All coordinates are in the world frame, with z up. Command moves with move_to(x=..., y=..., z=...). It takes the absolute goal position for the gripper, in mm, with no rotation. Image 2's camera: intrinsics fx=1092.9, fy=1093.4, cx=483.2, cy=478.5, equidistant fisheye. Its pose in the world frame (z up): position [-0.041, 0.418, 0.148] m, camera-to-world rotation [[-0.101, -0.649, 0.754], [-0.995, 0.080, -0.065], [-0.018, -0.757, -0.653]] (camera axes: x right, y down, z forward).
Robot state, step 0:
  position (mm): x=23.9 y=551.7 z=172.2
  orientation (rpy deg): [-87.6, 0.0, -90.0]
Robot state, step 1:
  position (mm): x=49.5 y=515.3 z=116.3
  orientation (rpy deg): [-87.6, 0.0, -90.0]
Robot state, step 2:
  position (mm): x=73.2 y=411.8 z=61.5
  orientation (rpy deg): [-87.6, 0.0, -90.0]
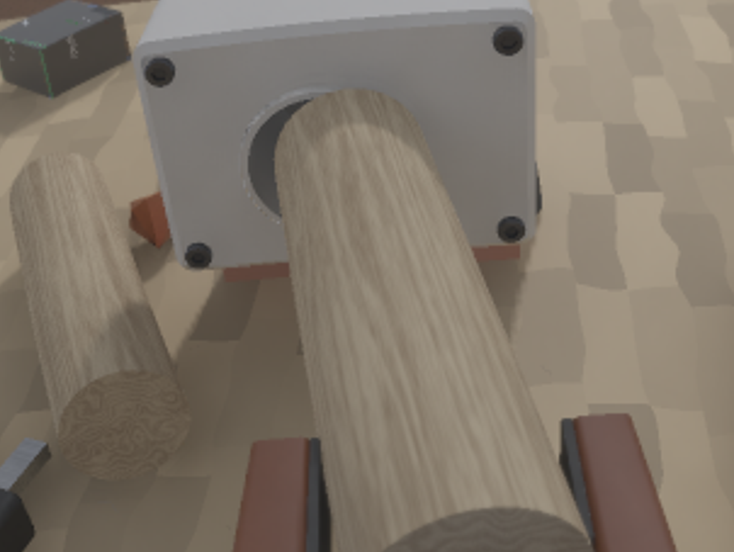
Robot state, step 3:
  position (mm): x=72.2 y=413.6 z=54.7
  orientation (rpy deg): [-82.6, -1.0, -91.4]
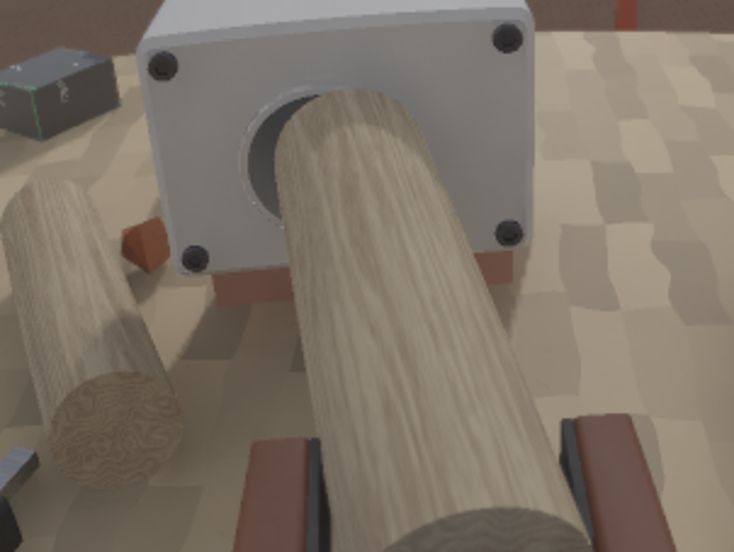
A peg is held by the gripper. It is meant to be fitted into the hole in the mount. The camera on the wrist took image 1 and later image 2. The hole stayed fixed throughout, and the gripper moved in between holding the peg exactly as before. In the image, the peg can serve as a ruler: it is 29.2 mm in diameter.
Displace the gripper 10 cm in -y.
move_to(x=72.2, y=313.6, z=54.7)
